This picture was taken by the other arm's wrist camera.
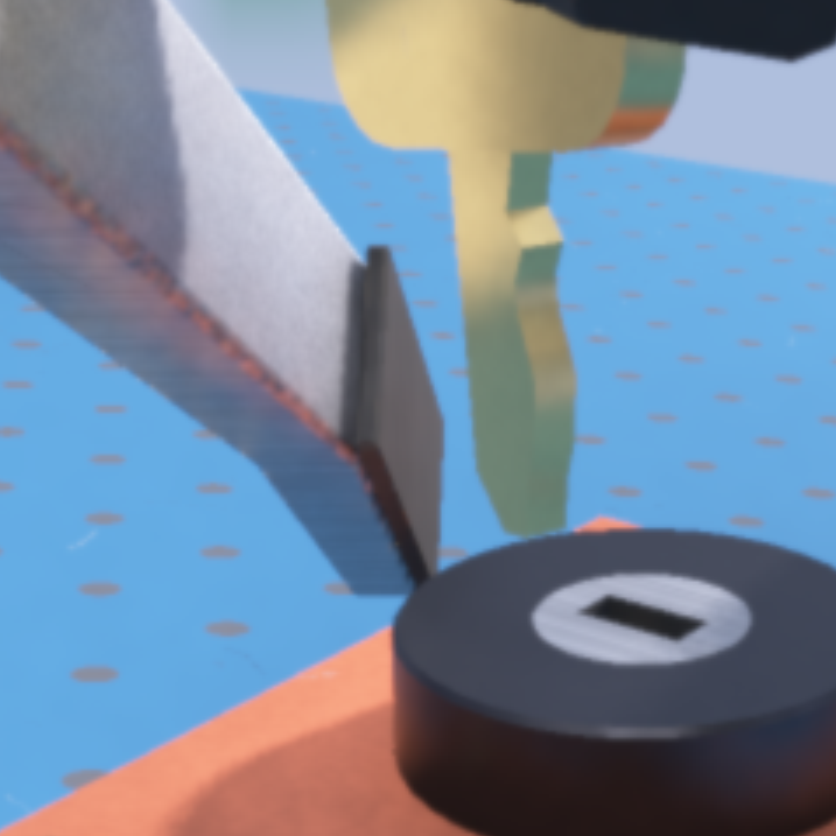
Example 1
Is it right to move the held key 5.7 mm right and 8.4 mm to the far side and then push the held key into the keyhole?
No. Swing the held key's tail end 4 degrees right and 9 degrees to the near side, pivoting on its tip. Twist it 18 degrees counterclockwise, as seen from its tail end. Then make that move, and guide it straight in.
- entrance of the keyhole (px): (642, 618)
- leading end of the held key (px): (535, 531)
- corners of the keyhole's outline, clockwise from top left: (575, 613), (608, 594), (709, 622), (677, 642)
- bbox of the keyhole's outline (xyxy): [575, 594, 709, 642]
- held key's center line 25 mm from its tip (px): (494, 36)
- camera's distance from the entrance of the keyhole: 13.3 cm
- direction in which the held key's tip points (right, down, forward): [0.06, 0.98, 0.21]
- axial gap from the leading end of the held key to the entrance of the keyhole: 8.7 mm
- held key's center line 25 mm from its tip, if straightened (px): (528, 43)
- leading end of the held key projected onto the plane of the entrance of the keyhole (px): (537, 684)
